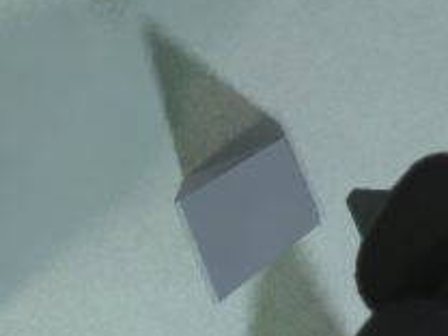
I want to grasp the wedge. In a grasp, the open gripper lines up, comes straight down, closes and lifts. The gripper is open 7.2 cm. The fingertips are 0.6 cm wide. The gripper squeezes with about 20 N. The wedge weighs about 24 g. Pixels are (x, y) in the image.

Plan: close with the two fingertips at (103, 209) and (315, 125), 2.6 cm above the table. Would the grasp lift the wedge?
No.
